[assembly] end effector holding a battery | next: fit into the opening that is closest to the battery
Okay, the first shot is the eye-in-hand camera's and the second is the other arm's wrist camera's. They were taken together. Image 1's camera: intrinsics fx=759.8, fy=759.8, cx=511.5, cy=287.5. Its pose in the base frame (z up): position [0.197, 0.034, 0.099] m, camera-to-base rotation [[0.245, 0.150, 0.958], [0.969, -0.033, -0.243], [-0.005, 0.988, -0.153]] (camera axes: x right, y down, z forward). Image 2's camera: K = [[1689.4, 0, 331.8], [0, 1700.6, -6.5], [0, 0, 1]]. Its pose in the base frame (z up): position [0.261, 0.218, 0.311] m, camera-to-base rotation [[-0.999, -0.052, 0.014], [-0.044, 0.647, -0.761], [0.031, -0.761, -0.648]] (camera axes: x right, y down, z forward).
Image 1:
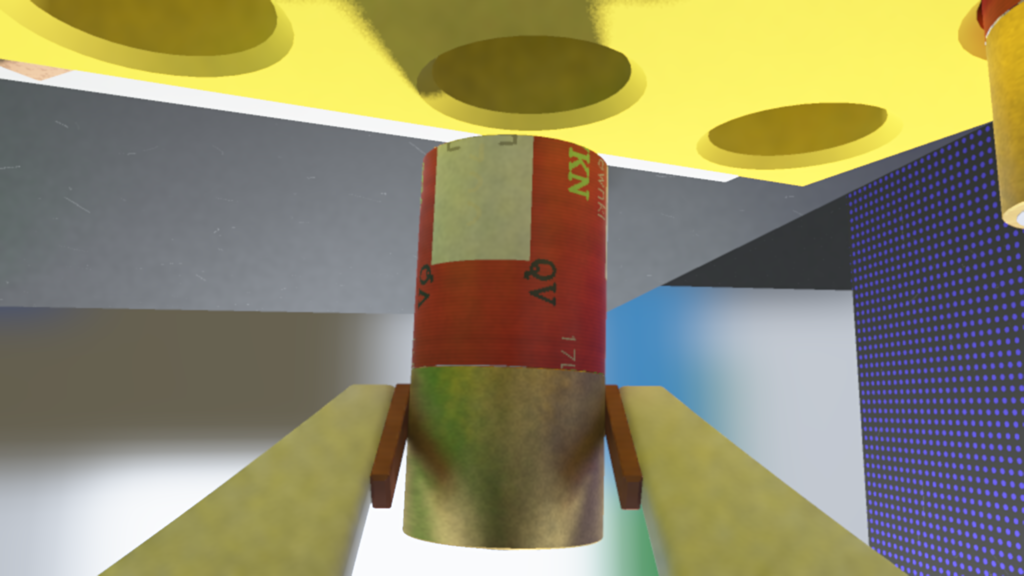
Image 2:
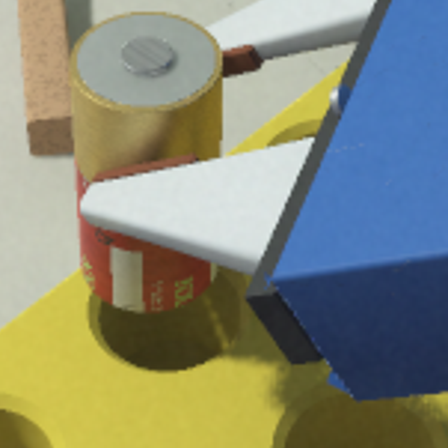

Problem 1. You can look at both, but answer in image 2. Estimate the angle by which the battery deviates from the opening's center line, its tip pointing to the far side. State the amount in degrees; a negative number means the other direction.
-1

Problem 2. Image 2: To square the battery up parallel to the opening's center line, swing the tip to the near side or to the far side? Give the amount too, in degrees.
1° to the far side

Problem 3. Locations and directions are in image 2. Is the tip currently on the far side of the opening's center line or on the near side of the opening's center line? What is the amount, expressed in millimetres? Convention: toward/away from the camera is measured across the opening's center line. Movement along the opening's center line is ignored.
4 mm to the far side

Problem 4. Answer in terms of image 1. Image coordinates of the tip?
[515, 166]

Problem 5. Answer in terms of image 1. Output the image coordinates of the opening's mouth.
[531, 90]

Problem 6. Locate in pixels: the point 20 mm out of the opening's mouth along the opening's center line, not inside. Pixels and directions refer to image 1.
[531, 232]

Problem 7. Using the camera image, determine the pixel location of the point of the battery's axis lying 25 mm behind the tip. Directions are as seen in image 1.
[509, 342]

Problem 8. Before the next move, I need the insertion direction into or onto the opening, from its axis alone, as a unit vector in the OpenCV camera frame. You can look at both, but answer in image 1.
[0.00, -0.99, 0.15]

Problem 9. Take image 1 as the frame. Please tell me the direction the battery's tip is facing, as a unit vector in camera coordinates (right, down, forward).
[0.03, -0.98, 0.17]

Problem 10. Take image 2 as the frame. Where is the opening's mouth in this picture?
[169, 306]

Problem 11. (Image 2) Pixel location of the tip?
[150, 259]

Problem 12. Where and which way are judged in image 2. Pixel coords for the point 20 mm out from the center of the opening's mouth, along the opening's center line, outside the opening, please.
[166, 235]

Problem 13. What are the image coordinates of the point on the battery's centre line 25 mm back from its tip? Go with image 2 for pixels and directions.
[148, 164]

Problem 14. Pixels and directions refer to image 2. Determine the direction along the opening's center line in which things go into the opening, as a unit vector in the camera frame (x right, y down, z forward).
[-0.03, 0.76, 0.65]

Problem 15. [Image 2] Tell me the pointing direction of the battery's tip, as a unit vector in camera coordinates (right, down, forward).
[-0.06, 0.77, 0.63]

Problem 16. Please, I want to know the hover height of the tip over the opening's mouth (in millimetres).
9

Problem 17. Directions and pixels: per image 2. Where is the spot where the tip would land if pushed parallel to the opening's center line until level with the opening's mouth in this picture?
[152, 292]

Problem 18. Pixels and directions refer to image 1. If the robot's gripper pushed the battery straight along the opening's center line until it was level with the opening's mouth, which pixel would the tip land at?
[515, 102]
